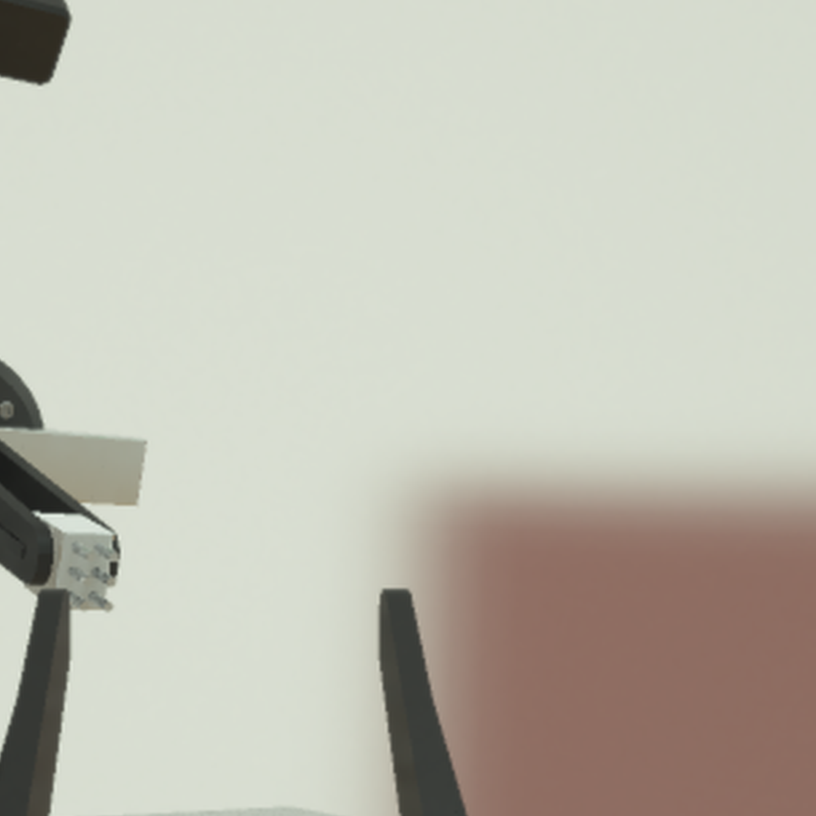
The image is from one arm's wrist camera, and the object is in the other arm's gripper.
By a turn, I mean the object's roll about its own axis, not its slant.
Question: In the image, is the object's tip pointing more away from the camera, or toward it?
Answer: Toward
